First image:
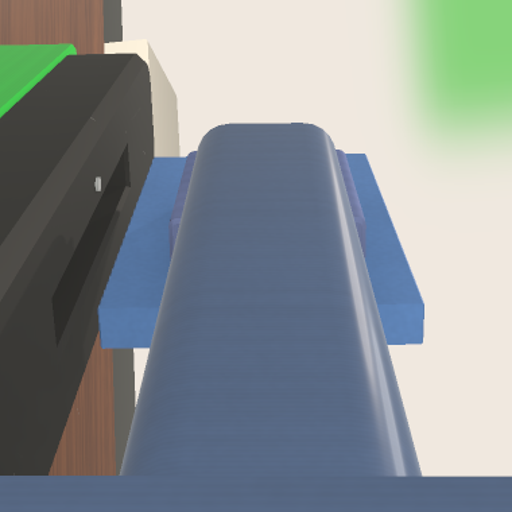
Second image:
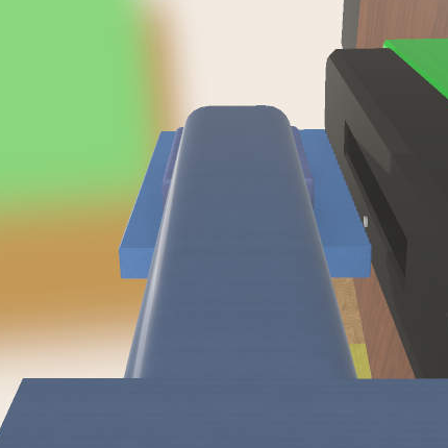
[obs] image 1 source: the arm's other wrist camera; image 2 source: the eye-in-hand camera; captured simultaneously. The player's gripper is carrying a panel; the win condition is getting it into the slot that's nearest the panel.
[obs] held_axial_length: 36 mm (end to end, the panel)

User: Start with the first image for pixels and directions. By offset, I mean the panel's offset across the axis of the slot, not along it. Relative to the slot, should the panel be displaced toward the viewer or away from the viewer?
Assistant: Away from the viewer
